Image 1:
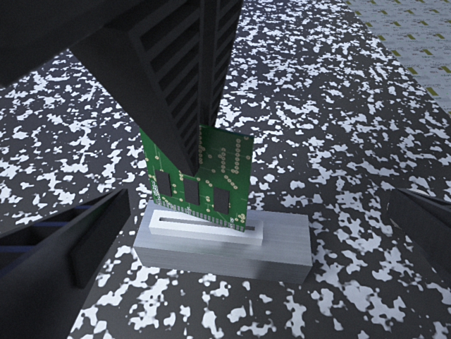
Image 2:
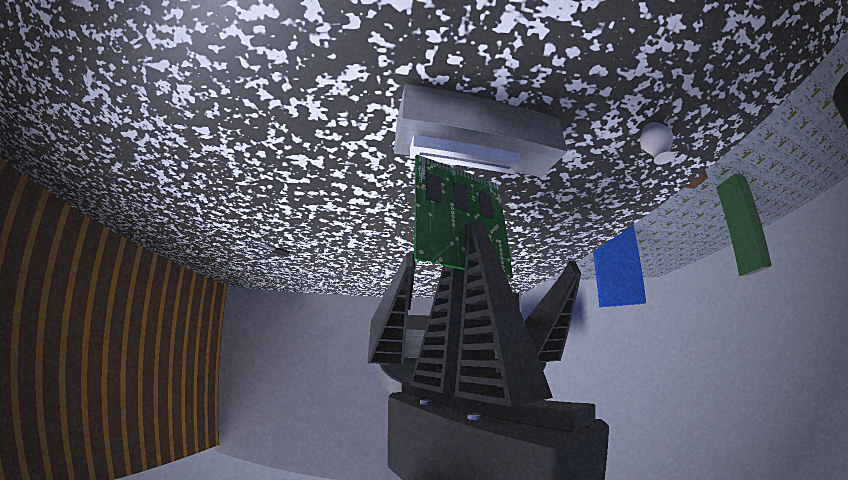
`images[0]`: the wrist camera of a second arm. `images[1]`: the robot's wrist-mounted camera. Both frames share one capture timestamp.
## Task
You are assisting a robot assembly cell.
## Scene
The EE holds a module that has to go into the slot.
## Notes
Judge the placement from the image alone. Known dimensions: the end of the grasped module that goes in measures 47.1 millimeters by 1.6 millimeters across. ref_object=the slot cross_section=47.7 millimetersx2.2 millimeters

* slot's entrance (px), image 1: x=206, y=223
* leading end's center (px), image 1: x=197, y=216
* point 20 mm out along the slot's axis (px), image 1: x=204, y=200
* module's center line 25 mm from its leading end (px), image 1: x=195, y=177
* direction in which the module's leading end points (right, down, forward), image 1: [-0.02, 0.76, 0.65]
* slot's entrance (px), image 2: x=466, y=160
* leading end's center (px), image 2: x=459, y=170
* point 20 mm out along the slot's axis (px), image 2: x=468, y=195
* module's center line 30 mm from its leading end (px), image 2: x=464, y=223
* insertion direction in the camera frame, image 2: [0.02, -0.94, 0.34]
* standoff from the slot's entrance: 0.64 cm
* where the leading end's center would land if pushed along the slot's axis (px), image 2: x=459, y=159
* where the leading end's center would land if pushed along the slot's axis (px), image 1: x=198, y=223

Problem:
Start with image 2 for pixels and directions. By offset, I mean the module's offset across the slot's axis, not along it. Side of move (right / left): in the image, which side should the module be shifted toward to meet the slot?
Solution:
Right

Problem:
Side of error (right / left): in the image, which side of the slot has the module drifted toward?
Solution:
Left

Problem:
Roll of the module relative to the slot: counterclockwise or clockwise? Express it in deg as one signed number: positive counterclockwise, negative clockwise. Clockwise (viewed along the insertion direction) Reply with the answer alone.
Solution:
-15.2

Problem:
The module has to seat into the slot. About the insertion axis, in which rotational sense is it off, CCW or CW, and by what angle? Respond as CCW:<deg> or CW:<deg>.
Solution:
CW:15.2

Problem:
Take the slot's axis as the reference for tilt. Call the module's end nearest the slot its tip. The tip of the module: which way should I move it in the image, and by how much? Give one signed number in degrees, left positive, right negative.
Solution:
-2.7°

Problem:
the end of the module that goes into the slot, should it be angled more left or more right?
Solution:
right

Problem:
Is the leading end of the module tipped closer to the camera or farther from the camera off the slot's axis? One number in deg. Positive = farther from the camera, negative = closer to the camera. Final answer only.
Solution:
+8.0

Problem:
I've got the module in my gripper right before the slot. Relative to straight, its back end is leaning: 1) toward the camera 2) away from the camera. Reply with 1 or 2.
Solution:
1

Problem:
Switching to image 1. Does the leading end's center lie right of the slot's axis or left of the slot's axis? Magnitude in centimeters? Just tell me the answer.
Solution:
left, 0.40 cm

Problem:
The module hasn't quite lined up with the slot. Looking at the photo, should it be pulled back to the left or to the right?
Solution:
It should be pulled back to the right.
